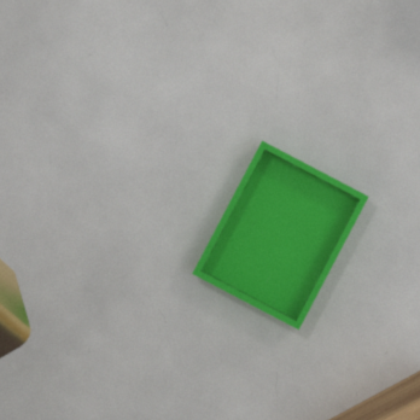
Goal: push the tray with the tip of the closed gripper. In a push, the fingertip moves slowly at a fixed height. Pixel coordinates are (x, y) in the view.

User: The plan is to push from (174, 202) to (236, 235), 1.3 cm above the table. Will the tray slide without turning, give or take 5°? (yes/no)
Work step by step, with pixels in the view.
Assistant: In the view, it goes mostly right.
The center of mass is at (280, 235).
The push's line passes below the center of mass.
Pushing right, below the center of mass, turns it counterclockwise.
Answer: no
